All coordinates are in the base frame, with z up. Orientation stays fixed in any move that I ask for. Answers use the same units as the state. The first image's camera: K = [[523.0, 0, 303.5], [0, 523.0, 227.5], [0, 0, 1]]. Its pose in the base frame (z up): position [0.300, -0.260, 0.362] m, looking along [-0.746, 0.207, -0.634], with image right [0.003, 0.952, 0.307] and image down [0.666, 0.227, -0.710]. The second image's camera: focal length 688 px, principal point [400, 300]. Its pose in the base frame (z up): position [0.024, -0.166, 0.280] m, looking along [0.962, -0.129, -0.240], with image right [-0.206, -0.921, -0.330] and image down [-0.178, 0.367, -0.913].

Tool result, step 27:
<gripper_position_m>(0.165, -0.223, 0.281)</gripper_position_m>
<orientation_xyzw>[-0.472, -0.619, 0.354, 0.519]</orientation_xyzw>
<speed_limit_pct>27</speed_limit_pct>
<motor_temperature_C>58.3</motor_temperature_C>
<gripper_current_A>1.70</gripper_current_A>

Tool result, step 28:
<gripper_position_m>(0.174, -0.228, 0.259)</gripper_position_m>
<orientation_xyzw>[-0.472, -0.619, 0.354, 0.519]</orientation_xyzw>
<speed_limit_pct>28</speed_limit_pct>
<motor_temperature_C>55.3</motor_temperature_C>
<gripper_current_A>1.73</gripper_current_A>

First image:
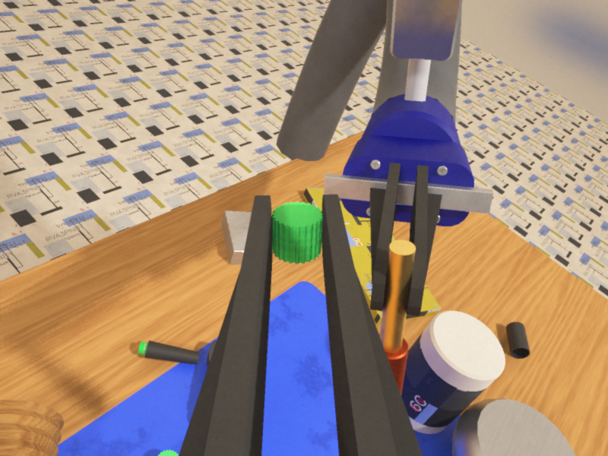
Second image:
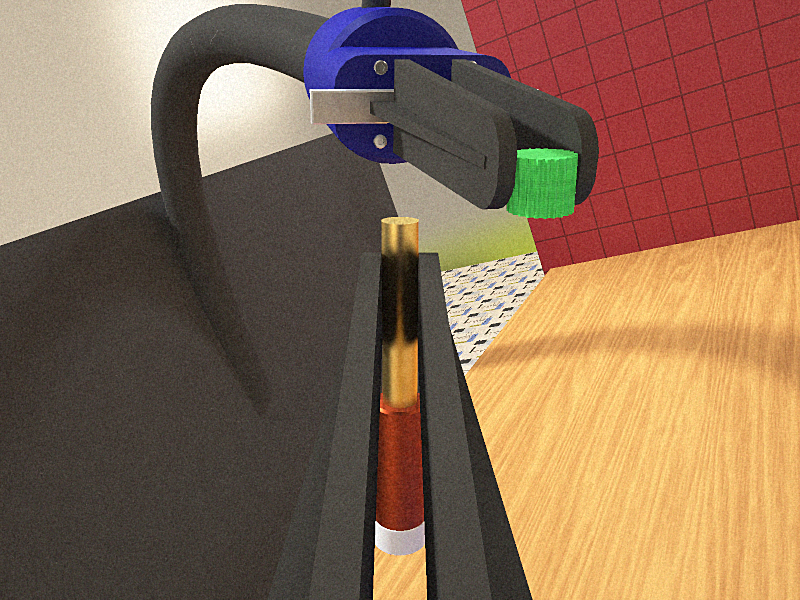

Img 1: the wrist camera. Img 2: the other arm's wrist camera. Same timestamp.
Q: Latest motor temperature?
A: 55.3 C

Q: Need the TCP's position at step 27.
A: (0.165, -0.223, 0.281)

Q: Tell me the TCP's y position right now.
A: -0.228

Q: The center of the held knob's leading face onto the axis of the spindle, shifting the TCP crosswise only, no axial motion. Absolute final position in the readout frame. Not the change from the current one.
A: (0.172, -0.195, 0.269)
